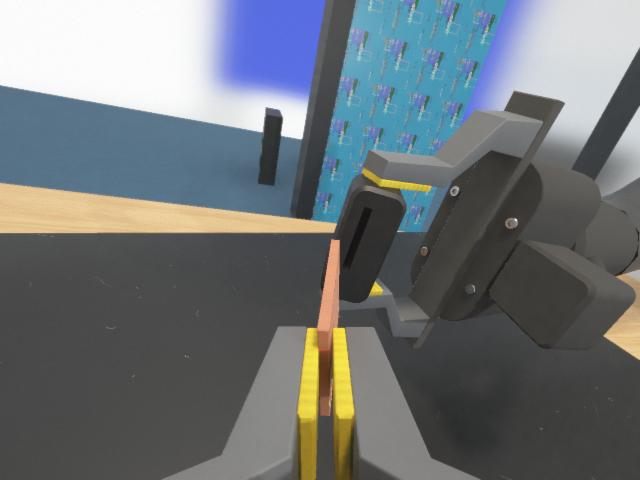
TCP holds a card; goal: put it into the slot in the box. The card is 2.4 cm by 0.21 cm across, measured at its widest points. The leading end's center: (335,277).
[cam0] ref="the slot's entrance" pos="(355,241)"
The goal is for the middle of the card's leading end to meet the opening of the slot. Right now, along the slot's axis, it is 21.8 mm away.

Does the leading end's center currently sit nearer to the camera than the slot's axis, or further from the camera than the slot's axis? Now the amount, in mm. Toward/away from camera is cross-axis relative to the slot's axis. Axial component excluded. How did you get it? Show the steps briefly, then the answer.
Leading end at (335,277), slot at (355,241)
Gap along the axis ≈ 21.8 mm
Pushed straight in, it lands at (338,242)
Its miss has a component of 1.4 px further from the camera
Scale that way ≈ 2.68 px/mm
Offset = 1.4 / 2.68 = 0.5 mm
=> further, 0.5 mm
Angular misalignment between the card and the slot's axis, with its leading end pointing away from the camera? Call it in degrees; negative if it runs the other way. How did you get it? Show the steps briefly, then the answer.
Leading end at (335,277)
30 mm back along its center line: (325,368)
If it were straight, that would be at (327,364)
The difference has a component of 4.9 px further from the camera
At about 3.74 px/mm, that's 4.9 / 3.74 = 1.3 mm
Its rear end leans asin(1.3 / 30) = 2° that way, so its leading end points nearer to the camera
=> -2
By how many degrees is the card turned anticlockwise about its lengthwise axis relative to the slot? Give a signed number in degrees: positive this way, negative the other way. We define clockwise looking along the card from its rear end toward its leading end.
17
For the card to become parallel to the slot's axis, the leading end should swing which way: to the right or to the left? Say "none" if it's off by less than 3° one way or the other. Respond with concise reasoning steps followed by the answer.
Leading end at (335,277)
30 mm back along its center line: (325,368)
If it were straight, that would be at (327,364)
The difference has a component of 2.9 px to the left
At about 5.22 px/mm, that's 2.9 / 5.22 = 0.6 mm
Its rear end leans asin(0.6 / 30) = 1° that way, so its leading end points to the right
=> none
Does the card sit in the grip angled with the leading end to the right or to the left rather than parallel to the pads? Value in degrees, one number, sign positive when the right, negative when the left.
5
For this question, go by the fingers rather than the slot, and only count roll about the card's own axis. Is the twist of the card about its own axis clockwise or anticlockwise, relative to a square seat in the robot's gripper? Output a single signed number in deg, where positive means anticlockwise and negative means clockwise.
1
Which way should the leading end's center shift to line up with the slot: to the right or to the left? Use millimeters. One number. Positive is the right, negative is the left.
5.8
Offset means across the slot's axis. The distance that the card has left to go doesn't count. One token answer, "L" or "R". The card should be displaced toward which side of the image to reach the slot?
R
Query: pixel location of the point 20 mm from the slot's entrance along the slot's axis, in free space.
(356,273)
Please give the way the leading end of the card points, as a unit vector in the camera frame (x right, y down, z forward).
[0.10, -0.49, 0.86]
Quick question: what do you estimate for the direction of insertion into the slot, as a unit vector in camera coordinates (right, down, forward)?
[0.09, -0.45, 0.89]
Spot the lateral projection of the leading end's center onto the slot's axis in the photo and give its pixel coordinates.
(356,277)
